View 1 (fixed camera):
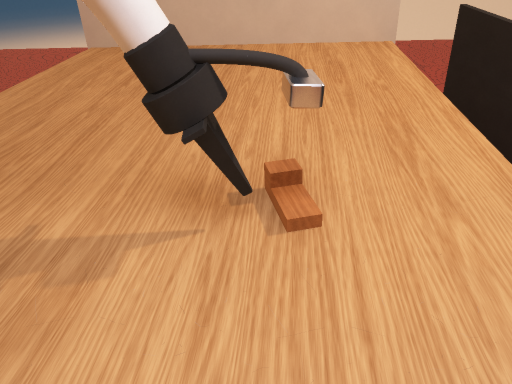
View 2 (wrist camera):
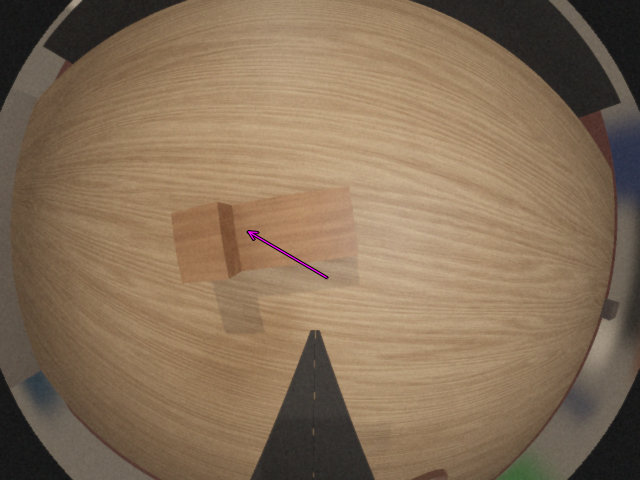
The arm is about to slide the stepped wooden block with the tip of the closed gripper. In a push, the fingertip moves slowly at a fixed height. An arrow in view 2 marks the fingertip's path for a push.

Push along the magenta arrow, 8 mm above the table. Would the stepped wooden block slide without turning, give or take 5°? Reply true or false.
false
